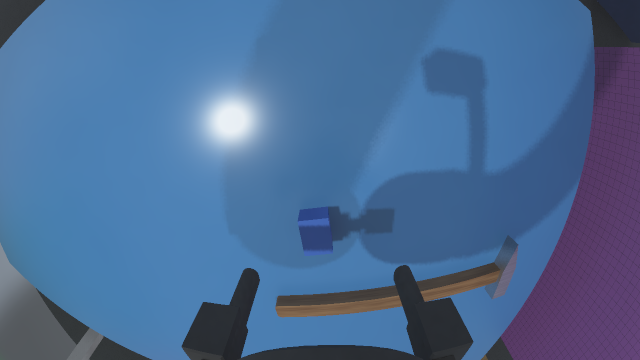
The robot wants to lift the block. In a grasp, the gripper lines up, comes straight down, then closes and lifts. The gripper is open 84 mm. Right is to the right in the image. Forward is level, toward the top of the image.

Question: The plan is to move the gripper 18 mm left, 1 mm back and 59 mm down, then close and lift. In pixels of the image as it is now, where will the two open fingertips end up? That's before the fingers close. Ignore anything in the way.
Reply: (254, 230) and (354, 229)

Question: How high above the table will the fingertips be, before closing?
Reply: 8 mm

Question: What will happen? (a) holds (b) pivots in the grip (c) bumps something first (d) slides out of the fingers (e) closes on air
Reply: a

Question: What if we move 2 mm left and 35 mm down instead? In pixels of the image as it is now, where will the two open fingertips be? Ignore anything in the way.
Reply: (267, 245) and (379, 243)

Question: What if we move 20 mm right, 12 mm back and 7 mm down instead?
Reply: (293, 285) and (415, 279)
